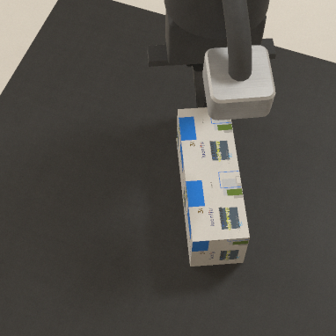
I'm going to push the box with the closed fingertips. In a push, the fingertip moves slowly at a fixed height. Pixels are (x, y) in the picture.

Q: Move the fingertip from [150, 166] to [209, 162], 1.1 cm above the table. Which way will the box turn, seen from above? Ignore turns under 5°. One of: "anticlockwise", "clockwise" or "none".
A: clockwise
